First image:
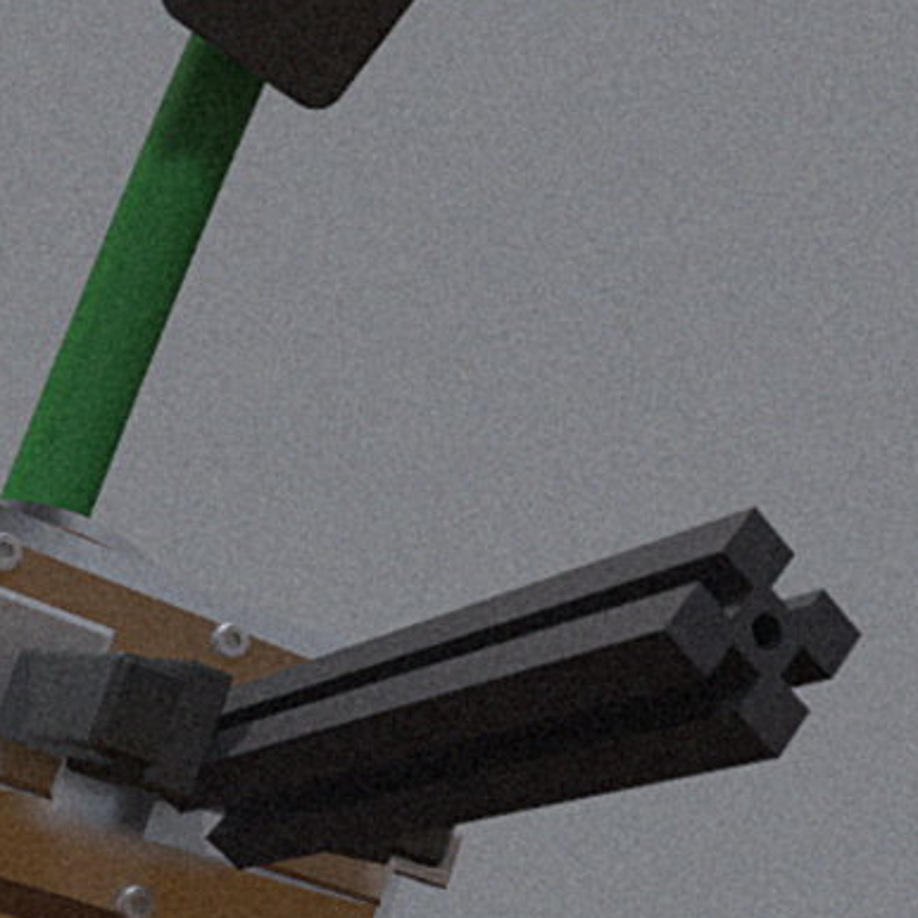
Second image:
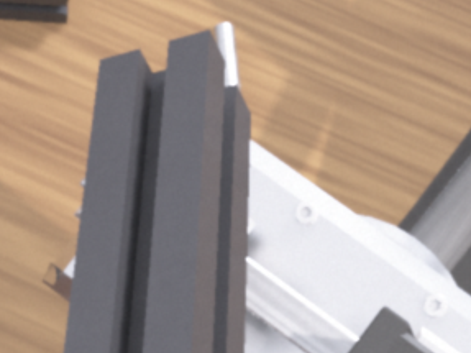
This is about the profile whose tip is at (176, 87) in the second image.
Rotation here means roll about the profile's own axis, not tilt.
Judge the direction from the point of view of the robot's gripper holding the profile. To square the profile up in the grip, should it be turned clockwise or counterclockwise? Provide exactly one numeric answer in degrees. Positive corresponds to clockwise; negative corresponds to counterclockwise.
26
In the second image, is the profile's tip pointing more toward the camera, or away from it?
Away
